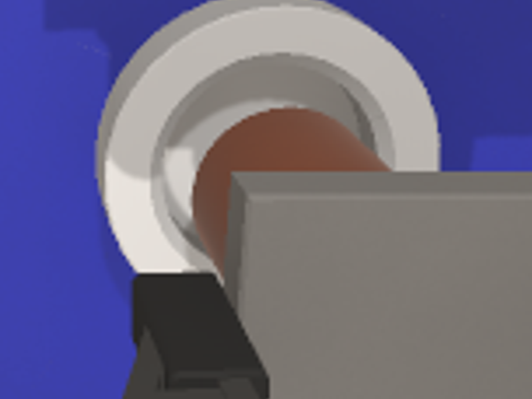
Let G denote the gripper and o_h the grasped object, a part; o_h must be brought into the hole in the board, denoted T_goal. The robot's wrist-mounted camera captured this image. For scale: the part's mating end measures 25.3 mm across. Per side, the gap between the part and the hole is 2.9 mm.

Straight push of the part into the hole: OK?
Yes. It's lined up and straight, so guide it straight in.
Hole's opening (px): (272, 174)
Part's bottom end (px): (282, 196)
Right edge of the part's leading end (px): (373, 196)
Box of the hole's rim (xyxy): [164, 68, 381, 274]
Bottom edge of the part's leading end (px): (274, 281)
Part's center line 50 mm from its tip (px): (383, 331)
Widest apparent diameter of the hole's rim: 222 px
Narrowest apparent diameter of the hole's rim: 201 px
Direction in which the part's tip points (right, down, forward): [0.01, -0.36, 0.93]
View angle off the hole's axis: 21°
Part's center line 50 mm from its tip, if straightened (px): (383, 331)
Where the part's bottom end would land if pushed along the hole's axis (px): (271, 181)
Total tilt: 0°
